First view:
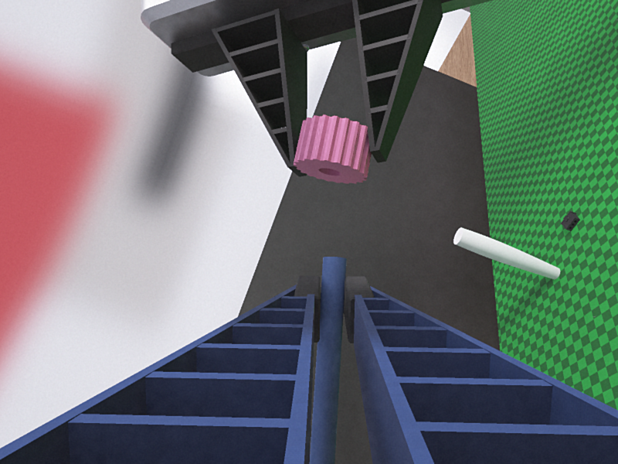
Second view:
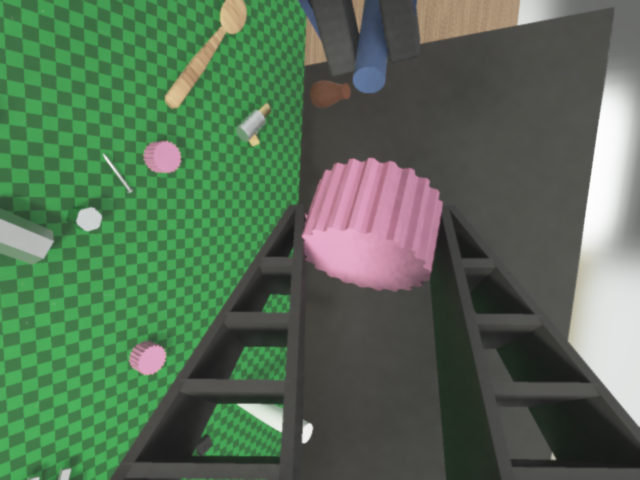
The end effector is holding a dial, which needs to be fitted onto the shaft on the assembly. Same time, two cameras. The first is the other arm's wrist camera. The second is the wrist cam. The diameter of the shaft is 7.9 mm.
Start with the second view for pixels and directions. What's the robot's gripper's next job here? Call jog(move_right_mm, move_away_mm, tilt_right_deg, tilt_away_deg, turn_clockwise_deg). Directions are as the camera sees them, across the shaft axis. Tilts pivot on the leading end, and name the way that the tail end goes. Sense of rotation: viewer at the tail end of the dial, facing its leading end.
jog(-5.0, -4.1, 8, 0, 0)
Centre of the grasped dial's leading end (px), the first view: (329, 172)
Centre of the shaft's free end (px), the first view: (334, 258)
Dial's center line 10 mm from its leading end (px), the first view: (335, 145)
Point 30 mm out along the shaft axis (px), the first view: (340, 172)
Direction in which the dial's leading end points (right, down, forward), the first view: [-0.20, 0.97, -0.14]
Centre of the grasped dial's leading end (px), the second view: (378, 199)
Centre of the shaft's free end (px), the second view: (368, 80)
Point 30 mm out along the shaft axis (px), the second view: (357, 179)
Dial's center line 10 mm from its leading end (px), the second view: (368, 238)
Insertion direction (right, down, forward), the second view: [0.14, -0.88, 0.45]
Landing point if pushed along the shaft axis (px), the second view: (387, 94)
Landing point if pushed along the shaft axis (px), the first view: (324, 259)
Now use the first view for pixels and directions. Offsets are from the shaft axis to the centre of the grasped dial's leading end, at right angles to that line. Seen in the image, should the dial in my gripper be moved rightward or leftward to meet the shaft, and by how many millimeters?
Rightward, 3.6 mm
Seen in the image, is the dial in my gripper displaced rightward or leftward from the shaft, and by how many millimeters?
Leftward, 3.6 mm
